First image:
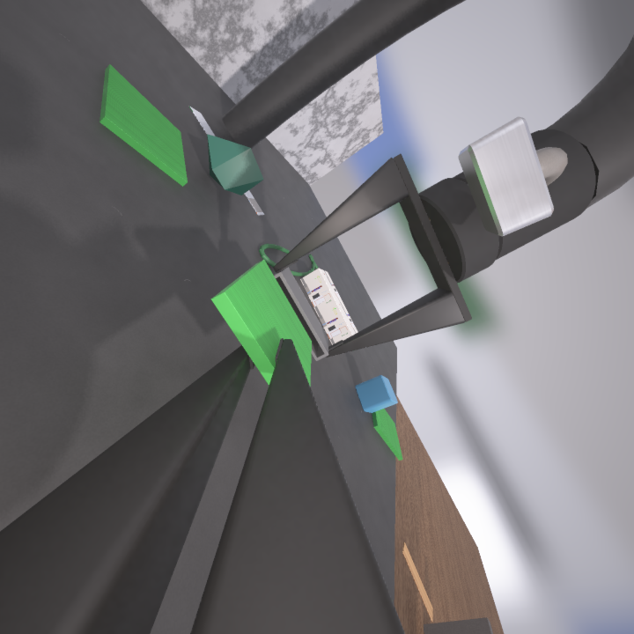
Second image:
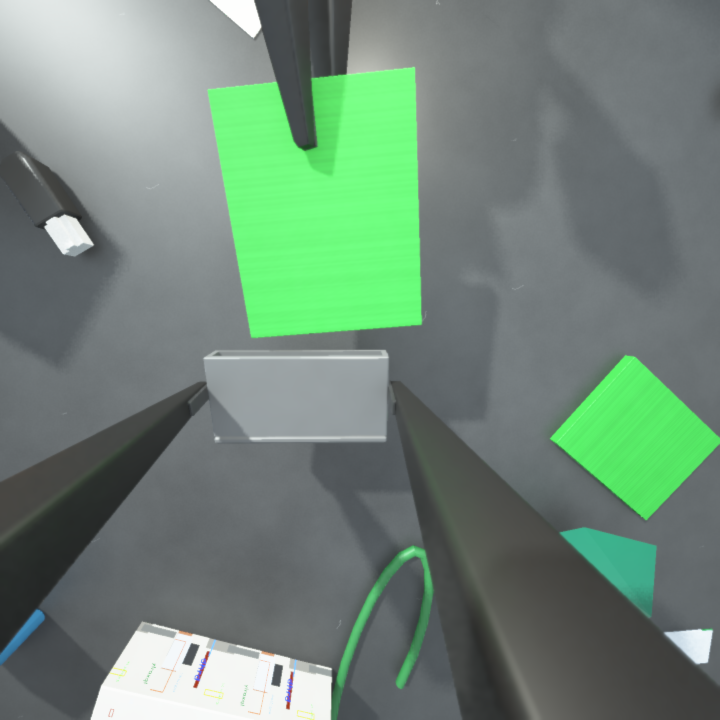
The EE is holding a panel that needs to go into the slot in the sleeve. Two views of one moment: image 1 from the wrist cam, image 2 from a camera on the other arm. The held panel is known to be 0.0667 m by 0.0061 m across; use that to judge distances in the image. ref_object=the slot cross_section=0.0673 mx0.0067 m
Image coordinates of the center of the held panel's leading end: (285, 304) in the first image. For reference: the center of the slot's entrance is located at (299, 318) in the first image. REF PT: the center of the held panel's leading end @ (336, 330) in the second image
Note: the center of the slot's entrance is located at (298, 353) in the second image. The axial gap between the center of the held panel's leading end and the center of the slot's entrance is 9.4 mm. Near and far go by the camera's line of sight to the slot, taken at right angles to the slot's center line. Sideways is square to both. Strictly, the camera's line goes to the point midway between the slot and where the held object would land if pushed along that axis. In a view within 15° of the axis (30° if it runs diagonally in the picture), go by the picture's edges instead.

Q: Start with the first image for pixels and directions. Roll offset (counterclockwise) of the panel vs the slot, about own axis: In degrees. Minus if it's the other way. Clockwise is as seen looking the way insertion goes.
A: -1.4
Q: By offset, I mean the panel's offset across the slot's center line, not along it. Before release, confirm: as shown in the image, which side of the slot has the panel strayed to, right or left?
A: Left
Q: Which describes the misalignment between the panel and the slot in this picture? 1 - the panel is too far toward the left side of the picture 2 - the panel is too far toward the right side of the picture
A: 1
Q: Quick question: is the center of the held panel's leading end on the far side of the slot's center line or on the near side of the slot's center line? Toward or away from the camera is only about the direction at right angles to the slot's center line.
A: Near side
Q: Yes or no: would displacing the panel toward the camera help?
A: No
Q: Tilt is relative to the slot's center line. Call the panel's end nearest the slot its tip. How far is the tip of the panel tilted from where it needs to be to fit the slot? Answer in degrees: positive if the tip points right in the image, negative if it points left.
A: -3.8°
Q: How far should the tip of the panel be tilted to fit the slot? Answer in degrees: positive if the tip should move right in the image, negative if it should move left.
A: +3.8°
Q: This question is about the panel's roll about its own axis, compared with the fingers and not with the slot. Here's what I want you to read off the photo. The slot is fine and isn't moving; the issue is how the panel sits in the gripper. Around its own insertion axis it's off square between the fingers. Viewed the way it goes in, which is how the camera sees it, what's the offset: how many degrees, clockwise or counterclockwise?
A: 27.2 degrees counterclockwise
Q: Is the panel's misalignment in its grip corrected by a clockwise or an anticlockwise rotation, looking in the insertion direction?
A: Clockwise
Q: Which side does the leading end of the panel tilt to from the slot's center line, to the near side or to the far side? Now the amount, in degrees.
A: Near side, 2.7°
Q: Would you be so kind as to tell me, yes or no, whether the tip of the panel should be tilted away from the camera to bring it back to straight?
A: Yes
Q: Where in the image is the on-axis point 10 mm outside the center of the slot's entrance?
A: (297, 322)
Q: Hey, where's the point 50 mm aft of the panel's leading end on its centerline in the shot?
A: (275, 333)
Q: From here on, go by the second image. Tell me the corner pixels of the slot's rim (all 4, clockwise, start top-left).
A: (211, 356), (218, 351), (381, 351), (382, 355)
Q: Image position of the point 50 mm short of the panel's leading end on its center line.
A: (322, 192)
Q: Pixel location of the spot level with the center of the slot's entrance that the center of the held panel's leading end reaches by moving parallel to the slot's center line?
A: (336, 352)
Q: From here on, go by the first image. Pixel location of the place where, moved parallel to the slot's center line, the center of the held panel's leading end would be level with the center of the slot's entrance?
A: (287, 301)
